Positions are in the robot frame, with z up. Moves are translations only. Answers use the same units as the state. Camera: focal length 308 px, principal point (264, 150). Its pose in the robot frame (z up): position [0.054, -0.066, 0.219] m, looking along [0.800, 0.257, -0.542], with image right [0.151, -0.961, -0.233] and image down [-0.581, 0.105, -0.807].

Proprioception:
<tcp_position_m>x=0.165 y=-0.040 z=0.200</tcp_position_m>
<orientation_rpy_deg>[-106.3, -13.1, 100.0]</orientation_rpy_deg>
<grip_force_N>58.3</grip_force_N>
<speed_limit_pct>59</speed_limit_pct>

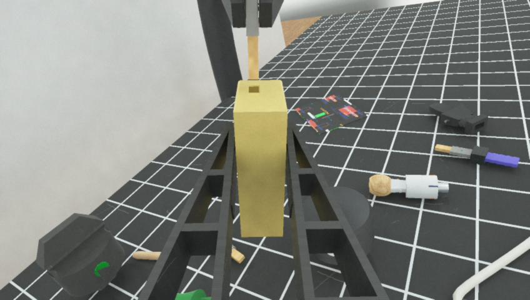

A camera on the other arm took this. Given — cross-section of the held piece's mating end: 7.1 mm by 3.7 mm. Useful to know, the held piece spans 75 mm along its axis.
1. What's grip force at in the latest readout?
58.3 N
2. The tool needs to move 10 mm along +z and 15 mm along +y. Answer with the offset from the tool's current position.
x=0.000 y=0.015 z=0.010
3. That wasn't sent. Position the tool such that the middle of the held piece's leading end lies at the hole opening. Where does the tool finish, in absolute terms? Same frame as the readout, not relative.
x=0.165 y=-0.039 z=0.196
